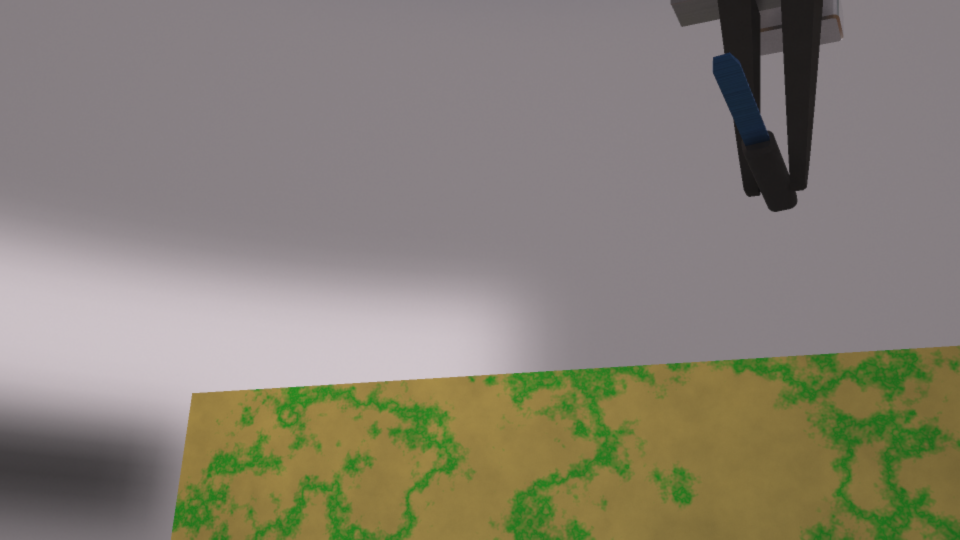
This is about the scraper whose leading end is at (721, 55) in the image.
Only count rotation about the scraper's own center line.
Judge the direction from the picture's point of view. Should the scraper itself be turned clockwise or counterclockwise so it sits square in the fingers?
clockwise
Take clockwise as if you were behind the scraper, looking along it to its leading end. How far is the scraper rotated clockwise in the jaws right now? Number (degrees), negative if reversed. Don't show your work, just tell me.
6
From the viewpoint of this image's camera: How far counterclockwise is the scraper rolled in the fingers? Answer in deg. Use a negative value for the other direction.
6
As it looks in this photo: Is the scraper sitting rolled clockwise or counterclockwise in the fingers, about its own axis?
counterclockwise
